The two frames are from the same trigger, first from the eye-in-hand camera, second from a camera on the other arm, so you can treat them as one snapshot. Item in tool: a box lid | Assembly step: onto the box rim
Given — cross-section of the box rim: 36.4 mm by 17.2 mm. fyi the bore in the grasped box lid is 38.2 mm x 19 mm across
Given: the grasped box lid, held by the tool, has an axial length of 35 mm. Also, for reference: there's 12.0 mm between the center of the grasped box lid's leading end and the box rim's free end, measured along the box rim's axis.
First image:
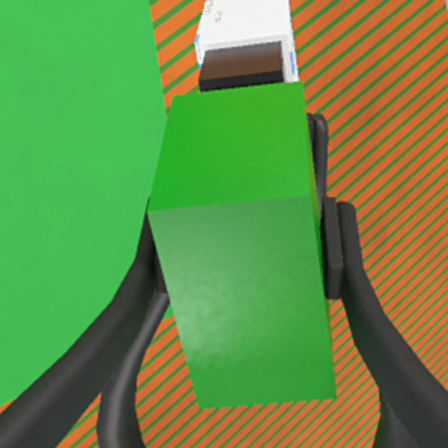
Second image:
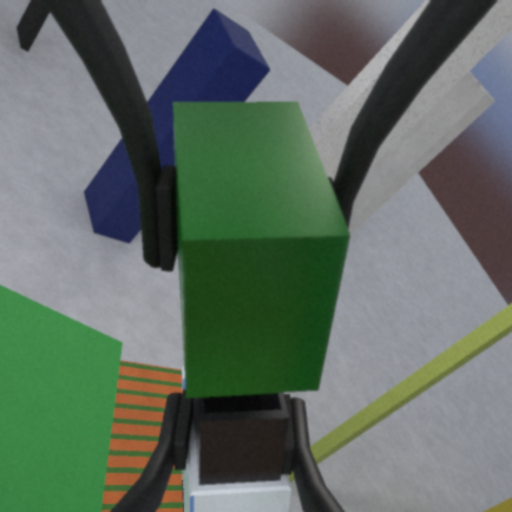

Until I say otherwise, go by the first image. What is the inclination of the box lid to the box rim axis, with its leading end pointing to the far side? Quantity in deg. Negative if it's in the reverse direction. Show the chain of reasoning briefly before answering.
If it were straight, the box lid would be seen about 28° from end-on
It's seen about 36° from end-on
Its tail end leans 36 - 28 = 8° to the far side, so its leading end points to the near side
=> -8
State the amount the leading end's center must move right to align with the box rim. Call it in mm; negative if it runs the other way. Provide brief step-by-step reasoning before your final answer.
Leading end at [253, 183], box rim at [252, 156]
Gap along the axis ≈ 12.0 mm
Pushed straight on, it lands at [255, 155]
Its miss has a component of 2.3 px right
Scale that way ≈ 4.79 px/mm
Offset = 2.3 / 4.79 = 0.5 mm
=> -0.5
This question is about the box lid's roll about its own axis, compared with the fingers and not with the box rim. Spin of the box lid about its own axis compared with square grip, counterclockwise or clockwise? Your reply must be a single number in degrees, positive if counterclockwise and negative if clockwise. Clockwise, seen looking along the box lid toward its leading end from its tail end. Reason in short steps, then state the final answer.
Across its leading end, its midline runs from [193, 189] to [314, 176]
Square in the fingers, that would run from [192, 180] to [315, 185]
So it's rolled about 10° counterclockwise
=> 10
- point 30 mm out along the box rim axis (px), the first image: [249, 232]
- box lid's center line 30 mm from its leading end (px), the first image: [250, 291]
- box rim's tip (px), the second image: [234, 358]
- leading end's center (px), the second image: [239, 312]
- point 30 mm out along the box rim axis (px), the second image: [242, 234]
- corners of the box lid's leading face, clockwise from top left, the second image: [177, 249], [281, 246], [318, 391], [185, 399]
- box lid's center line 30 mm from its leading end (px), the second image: [248, 184]
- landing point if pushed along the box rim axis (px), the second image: [237, 358]
